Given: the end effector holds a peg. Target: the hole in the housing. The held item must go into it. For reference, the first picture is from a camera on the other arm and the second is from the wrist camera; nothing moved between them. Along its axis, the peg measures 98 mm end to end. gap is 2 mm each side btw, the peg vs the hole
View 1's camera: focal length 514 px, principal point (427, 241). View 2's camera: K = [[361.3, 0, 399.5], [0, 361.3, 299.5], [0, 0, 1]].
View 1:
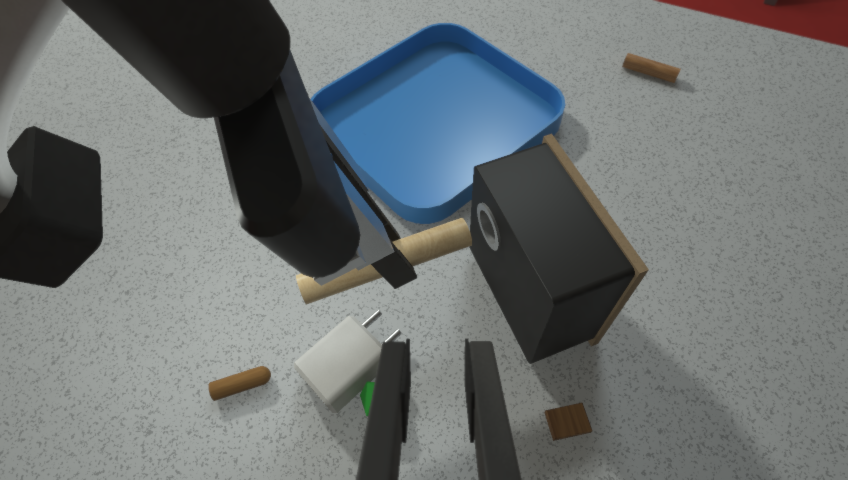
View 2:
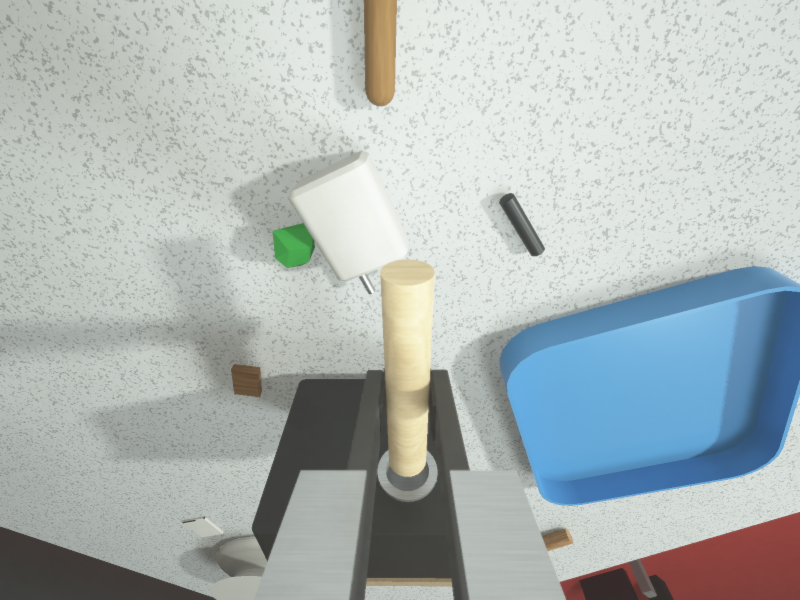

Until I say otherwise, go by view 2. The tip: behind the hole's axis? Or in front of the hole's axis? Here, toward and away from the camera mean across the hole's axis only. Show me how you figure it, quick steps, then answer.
View 2: tip at (407, 458), hole at (407, 469)
View 1: tip at (466, 231), hole at (487, 227)
Let g be the gap along the axis, d the offset away from view 2's camera, and s the offset to the right in view 2
s ≈ 0.1 mm
In view 2 it looks 4.5 mm out along the axis: 0.52 g + 0.85 d = 4.5
In view 1 it looks 12.3 mm out along the axis: 0.96 g + 0.24 d + 0.14 s = 12.3
Solving: g = 13.5 mm, d = -3.0 mm
Answer: In front

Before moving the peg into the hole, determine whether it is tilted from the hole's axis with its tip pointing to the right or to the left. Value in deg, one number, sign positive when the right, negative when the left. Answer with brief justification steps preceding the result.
Tip at (407, 458)
50 mm back along its center line: (407, 381)
If it were straight, that would be at (406, 381)
The difference has a component of 0.5 px to the right
At about 2.61 px/mm, that's 0.5 / 2.61 = 0.2 mm
Its rear end leans asin(0.2 / 50) = 0° that way
Answer: 0

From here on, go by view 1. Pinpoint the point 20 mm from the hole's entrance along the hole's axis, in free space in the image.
(455, 238)

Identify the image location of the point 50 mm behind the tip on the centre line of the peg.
(384, 260)

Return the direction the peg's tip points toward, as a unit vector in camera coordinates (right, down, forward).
[0.93, -0.33, 0.16]

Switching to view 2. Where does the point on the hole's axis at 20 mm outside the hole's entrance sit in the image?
(407, 444)

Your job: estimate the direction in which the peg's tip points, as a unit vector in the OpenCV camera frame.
[0.01, 0.84, 0.55]

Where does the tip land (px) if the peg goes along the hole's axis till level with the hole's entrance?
(407, 475)

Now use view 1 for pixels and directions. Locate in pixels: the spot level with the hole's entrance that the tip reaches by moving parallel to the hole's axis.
(487, 224)
